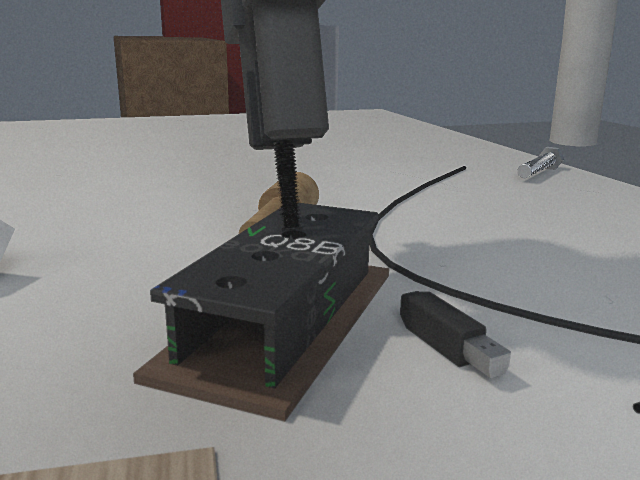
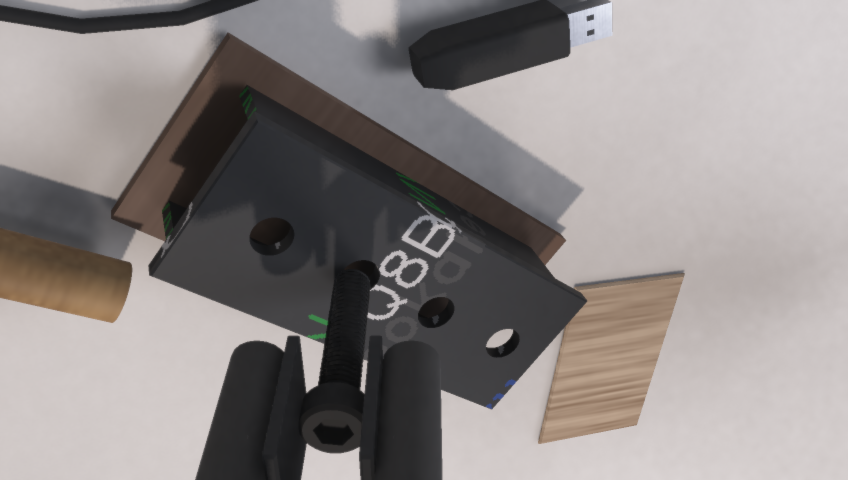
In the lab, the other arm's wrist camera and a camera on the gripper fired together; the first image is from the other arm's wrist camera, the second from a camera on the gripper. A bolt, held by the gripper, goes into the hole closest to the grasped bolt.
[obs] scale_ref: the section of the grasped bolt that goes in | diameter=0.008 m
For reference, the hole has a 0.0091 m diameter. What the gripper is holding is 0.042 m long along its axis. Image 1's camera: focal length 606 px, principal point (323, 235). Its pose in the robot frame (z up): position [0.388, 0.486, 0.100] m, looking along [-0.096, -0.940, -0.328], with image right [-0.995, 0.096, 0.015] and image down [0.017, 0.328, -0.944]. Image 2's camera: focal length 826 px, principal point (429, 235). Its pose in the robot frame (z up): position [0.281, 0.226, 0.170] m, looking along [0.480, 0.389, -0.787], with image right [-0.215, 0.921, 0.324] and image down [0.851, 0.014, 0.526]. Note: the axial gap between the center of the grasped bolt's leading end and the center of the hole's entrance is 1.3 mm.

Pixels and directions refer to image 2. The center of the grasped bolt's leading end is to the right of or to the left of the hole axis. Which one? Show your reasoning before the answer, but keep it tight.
Tip at (352, 282), hole at (360, 277)
Gap along the axis ≈ 1.3 mm
Pushed straight in, it lands at (350, 279)
Its miss has a component of 9.1 px to the left
Scale that way ≈ 4.64 px/mm
Offset = 9.1 / 4.64 = 2.0 mm
So: left
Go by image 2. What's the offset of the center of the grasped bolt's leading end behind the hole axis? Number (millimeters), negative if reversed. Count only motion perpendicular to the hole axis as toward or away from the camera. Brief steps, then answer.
Image 2: tip at (352, 282), hole at (360, 277)
Image 1: tip at (292, 229), hole at (293, 234)
Let g be the gap along the axis, d the offset away from image 2's camera, and s the offset to the right in image 2
s ≈ -2.0 mm
In image 2 it looks 0.4 mm out along the axis: 0.62 g + 0.78 d + 0.01 s = 0.4
In image 1 it looks 1.9 mm out along the axis: 0.94 g - 0.18 d - 0.28 s = 1.9
Solving: g = 1.3 mm, d = -0.5 mm
So: -0.5
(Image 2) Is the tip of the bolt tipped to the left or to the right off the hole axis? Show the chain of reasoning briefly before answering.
Tip at (352, 282)
30 mm back along its center line: (339, 381)
If it were straight, that would be at (392, 374)
The difference has a component of 51.0 px to the left
At about 5.43 px/mm, that's 51.0 / 5.43 = 9.4 mm
Its back end leans asin(9.4 / 30) = 18° that way, so its tip points to the right
So: right
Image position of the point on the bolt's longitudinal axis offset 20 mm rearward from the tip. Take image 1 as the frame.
(286, 173)
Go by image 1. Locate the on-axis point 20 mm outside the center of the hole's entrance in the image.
(293, 180)
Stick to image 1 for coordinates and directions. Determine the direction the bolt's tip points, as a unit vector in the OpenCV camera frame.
[0.09, 1.00, 0.02]
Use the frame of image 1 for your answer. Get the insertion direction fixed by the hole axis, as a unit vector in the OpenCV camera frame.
[-0.02, 0.94, 0.33]
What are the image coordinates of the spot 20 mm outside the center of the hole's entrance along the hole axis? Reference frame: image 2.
(386, 334)
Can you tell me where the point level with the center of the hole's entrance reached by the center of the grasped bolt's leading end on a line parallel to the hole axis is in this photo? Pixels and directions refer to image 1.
(292, 232)
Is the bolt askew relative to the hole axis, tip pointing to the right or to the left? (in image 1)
right
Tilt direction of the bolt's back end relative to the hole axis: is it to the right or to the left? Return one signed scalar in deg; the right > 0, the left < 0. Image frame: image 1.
-5
